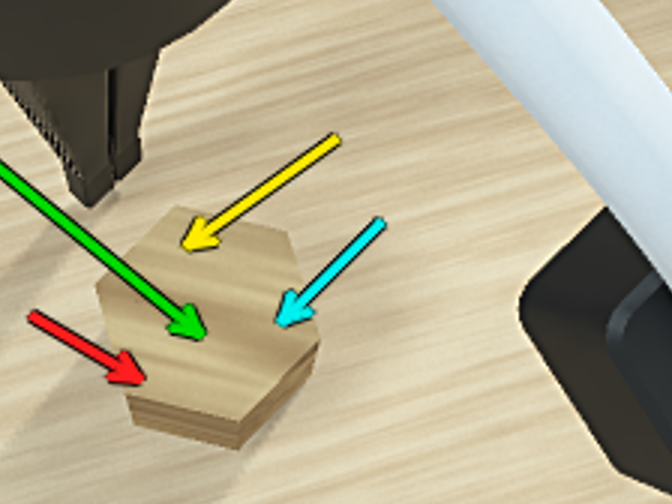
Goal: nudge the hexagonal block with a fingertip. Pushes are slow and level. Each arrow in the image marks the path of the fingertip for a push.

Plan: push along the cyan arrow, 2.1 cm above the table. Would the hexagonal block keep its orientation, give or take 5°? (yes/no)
no
